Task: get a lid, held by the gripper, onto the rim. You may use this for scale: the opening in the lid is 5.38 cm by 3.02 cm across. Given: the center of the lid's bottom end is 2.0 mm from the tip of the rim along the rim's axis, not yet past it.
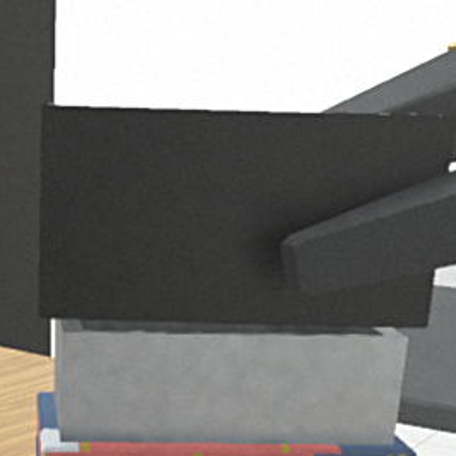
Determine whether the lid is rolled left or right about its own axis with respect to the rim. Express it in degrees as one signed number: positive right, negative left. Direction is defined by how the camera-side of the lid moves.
-2.7
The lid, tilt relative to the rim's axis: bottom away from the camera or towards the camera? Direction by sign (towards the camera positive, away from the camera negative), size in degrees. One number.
0.0
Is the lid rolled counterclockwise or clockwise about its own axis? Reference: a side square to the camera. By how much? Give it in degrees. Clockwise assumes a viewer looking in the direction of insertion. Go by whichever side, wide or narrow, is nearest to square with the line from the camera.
Counterclockwise, 8.1°
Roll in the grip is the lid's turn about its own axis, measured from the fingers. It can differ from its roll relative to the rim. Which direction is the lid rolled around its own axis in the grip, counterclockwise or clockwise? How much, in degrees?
Clockwise, 22.6°
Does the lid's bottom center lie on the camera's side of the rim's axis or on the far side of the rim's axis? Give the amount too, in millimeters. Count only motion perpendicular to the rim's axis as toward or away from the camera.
Far side, 0.3 mm
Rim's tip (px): (220, 317)
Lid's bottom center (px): (218, 304)
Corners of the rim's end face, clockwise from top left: (55, 299), (352, 304), (408, 337), (62, 332)
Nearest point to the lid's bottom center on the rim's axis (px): (220, 304)
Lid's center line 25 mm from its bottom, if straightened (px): (230, 139)
